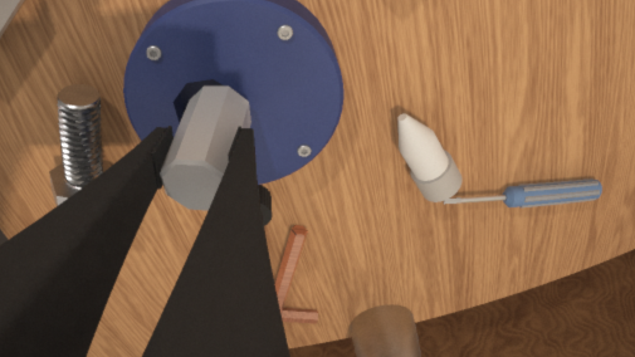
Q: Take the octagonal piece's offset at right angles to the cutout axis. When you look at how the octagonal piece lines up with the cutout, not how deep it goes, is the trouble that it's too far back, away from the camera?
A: No

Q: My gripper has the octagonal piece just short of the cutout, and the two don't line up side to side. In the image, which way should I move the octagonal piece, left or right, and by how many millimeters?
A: Left, 6 mm

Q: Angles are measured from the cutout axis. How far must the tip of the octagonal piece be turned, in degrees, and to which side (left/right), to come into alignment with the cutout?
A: 7 degrees, left

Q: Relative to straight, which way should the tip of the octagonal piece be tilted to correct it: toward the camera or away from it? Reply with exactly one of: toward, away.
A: away
